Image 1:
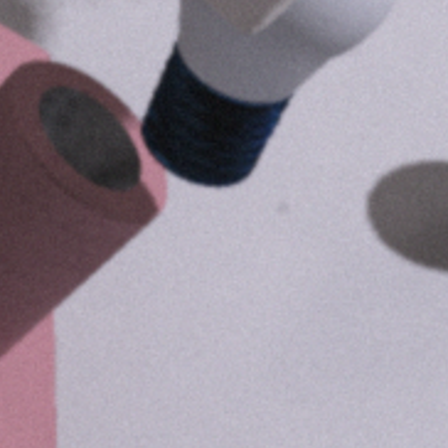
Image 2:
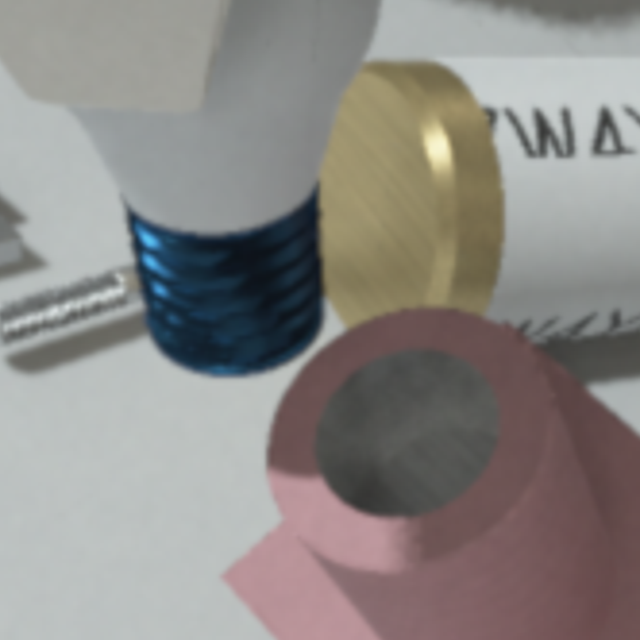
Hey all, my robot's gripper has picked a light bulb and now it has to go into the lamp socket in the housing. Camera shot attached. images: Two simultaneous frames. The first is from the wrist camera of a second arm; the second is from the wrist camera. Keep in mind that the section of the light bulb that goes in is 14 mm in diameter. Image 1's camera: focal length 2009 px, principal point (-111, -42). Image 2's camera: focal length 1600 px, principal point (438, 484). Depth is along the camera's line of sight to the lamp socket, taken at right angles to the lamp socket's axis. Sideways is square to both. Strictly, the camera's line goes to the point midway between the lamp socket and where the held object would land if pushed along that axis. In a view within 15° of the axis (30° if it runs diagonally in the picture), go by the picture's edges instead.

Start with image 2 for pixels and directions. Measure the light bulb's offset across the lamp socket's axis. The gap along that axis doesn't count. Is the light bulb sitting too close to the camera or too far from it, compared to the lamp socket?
Too far
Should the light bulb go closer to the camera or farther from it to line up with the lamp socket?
Closer
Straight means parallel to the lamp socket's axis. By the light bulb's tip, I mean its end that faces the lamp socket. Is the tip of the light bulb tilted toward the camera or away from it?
toward
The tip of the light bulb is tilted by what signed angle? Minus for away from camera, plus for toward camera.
+6.8°
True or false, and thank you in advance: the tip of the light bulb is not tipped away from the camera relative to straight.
True
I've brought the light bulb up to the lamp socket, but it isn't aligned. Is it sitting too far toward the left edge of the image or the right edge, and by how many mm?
The left edge, 6.4 mm
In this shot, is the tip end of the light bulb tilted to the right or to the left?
It's tilted to the left.
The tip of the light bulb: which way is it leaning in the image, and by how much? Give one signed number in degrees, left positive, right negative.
20.0°
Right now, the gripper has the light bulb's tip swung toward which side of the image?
Left
